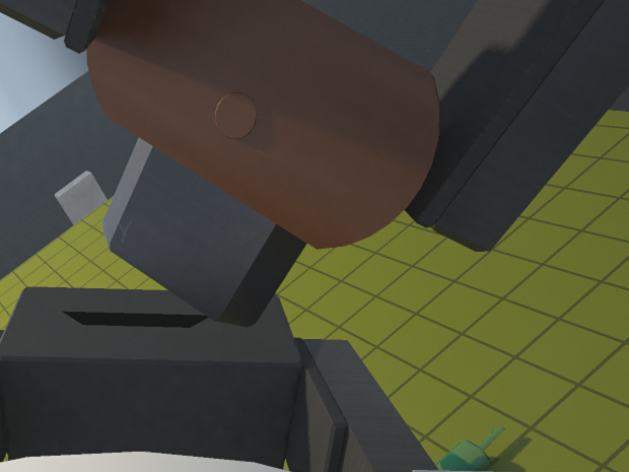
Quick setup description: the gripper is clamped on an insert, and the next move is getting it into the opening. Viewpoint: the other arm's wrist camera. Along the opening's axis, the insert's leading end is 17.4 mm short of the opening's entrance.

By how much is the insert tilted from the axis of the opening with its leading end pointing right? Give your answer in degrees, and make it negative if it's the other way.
-23
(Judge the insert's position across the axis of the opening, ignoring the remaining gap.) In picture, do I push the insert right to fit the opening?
No
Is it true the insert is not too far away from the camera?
Yes
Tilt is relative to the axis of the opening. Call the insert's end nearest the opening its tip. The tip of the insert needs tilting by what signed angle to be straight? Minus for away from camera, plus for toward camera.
+2°
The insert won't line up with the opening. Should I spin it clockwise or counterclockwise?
Spin it 26° counterclockwise.
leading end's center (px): [167, 281]
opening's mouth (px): [136, 319]
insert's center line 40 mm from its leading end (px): [303, 22]
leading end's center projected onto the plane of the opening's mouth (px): [163, 371]
